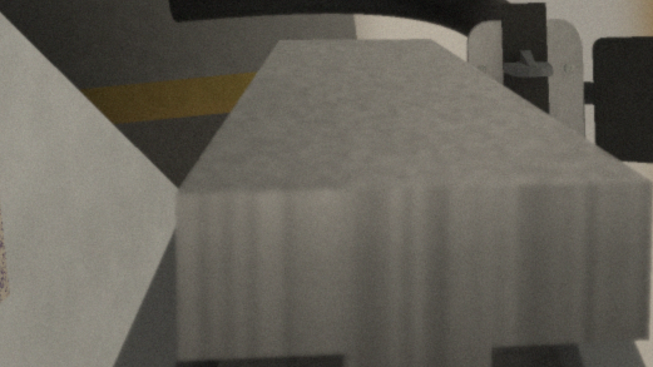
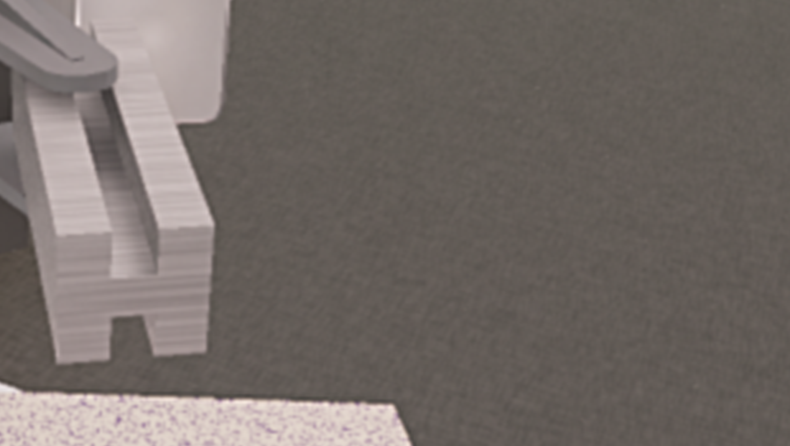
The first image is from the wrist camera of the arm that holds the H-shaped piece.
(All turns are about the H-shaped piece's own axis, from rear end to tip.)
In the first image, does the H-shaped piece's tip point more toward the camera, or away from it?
Away
